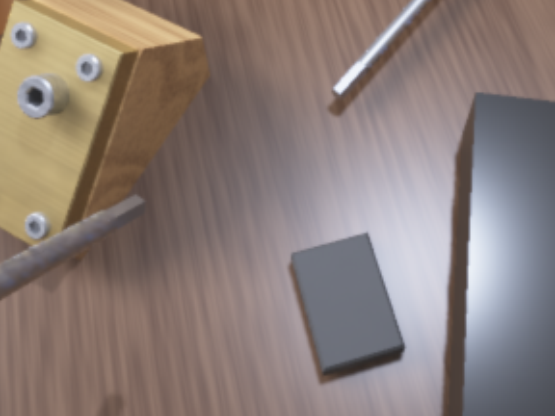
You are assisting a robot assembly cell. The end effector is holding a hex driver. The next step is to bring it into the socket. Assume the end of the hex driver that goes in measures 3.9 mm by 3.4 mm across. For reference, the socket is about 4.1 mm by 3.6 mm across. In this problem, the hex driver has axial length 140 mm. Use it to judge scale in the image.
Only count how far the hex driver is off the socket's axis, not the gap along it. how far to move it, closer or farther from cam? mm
farther, 29.0 mm

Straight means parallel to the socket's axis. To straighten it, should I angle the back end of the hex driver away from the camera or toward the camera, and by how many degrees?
Away from the camera, 4 degrees

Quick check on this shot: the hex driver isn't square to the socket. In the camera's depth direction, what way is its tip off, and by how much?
Away from the camera, 4°

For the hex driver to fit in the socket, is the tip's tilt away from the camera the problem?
Yes

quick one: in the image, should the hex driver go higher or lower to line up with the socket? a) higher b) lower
a

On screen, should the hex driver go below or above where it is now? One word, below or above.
above

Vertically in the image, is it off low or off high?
Low
